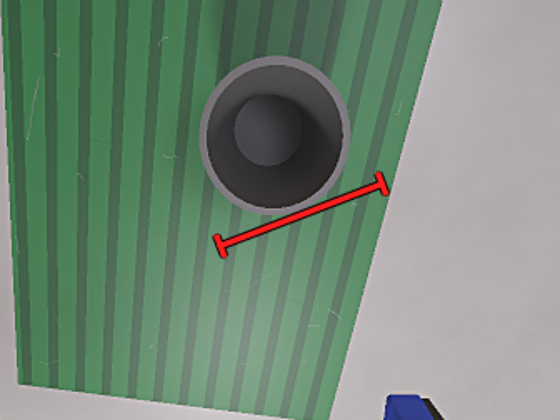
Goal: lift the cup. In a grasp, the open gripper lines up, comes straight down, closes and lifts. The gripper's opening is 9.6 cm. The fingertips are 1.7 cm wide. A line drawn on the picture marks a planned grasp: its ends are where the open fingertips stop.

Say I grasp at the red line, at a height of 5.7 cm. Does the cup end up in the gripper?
No.
